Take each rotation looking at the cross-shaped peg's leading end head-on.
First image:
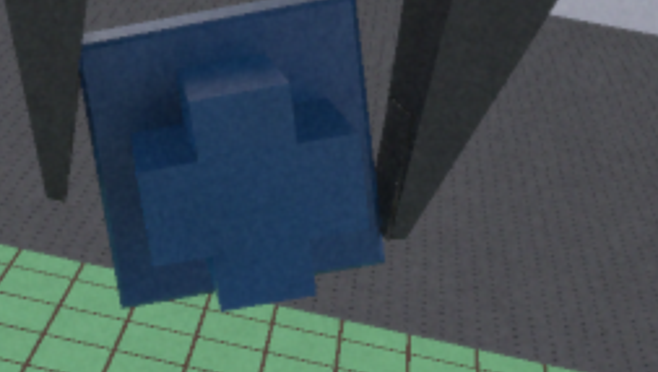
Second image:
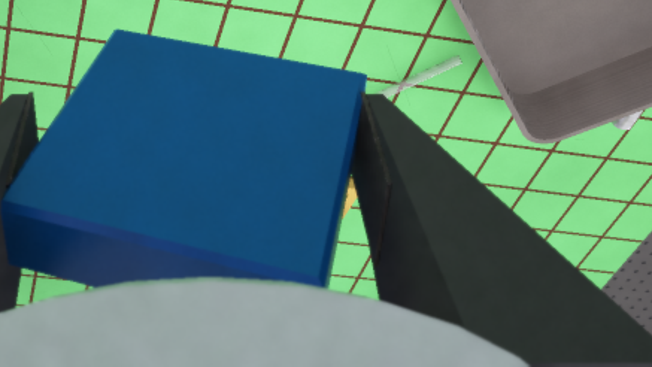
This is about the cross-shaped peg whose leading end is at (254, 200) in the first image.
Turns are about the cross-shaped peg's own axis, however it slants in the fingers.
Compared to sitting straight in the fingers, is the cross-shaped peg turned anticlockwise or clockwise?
Anticlockwise

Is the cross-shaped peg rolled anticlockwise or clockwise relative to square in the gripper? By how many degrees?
17° anticlockwise
